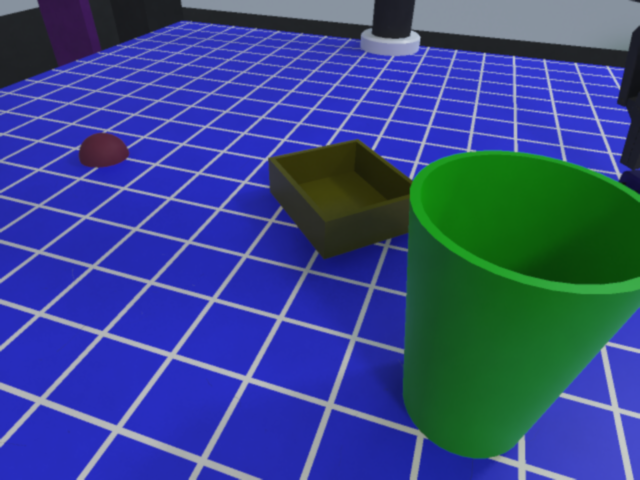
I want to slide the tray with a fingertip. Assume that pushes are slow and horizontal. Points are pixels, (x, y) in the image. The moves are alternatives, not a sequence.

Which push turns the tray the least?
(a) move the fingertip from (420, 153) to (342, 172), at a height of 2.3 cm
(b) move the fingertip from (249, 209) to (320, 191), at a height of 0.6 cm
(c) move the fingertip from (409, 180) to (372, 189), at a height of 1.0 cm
(c)
